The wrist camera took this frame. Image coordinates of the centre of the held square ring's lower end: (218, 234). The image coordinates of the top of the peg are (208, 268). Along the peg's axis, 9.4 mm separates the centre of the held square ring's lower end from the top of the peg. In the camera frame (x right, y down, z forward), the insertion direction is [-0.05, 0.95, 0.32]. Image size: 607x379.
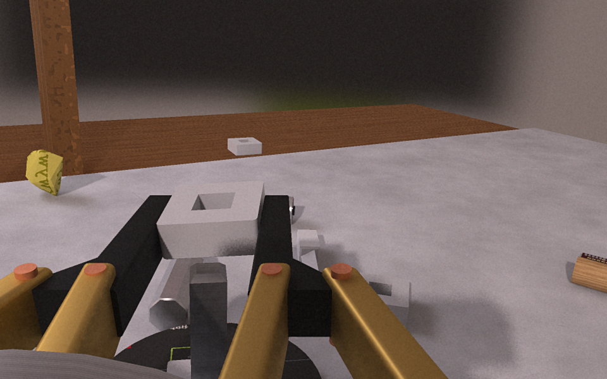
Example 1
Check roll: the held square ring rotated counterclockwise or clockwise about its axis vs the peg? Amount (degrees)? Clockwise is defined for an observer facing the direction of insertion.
clockwise, 11°
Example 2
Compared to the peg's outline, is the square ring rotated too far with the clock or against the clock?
with
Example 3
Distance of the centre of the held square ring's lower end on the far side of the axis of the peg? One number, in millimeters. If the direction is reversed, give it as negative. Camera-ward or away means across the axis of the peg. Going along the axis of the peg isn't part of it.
+3.6
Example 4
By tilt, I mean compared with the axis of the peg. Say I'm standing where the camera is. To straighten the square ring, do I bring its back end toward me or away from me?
Away
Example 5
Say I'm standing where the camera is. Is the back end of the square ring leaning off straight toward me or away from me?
Toward
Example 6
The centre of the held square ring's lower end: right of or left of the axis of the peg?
right
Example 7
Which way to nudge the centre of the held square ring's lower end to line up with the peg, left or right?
left
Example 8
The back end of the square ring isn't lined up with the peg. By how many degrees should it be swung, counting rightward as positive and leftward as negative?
+7°
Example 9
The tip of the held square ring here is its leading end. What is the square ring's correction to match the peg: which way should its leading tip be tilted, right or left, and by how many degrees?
Left, 7 degrees
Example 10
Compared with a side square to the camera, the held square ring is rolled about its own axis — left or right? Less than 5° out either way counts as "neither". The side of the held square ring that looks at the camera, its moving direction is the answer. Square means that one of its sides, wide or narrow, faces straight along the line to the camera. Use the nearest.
left
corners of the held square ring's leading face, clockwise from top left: (183, 216), (266, 211), (260, 255), (162, 260)
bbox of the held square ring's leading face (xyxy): [162, 211, 266, 260]
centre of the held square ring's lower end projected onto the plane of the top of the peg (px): (218, 262)
